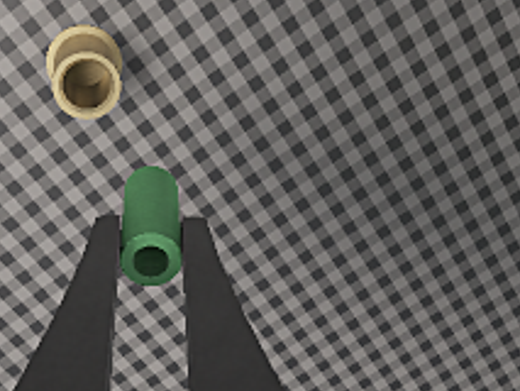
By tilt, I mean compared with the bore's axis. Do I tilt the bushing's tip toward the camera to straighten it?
No.
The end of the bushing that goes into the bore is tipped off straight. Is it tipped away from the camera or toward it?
toward
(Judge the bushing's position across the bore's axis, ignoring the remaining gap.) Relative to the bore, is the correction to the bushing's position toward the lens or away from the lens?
Toward the lens
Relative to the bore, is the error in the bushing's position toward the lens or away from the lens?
Away from the lens
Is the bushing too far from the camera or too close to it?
Too far from the camera, by 12.3 mm.
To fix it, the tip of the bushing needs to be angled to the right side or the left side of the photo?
It needs to be angled to the left side.
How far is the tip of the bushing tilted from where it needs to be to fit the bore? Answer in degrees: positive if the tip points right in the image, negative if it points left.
+7°
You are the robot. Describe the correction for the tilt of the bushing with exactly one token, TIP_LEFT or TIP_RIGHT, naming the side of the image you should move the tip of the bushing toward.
TIP_LEFT
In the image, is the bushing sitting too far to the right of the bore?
Yes
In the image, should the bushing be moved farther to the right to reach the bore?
No
